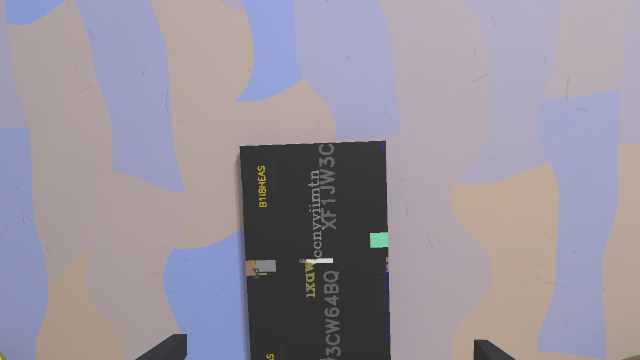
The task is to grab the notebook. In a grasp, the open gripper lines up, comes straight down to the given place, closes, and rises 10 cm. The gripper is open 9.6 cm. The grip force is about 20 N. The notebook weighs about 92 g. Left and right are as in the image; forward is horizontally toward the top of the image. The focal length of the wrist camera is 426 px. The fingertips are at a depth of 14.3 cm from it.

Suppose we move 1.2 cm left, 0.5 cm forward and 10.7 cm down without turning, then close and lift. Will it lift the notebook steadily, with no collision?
Yes

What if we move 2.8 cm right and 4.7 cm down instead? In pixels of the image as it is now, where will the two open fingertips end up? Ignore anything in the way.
(284, 295) and (501, 299)

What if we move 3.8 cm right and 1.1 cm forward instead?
(297, 312) and (590, 317)

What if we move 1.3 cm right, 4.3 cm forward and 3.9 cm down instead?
(246, 202) and (478, 205)
